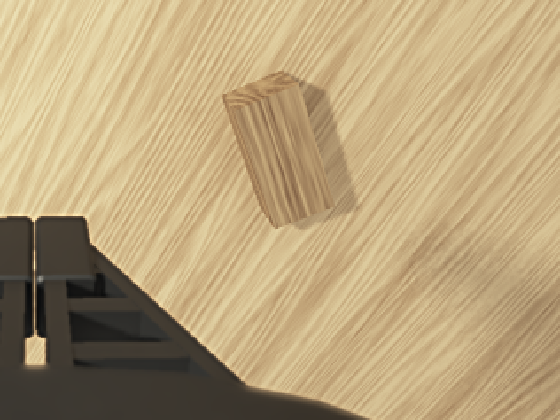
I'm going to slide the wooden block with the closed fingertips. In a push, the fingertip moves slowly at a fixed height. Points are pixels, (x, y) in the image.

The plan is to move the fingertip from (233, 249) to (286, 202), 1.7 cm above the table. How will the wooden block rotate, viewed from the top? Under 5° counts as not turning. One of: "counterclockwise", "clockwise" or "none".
counterclockwise
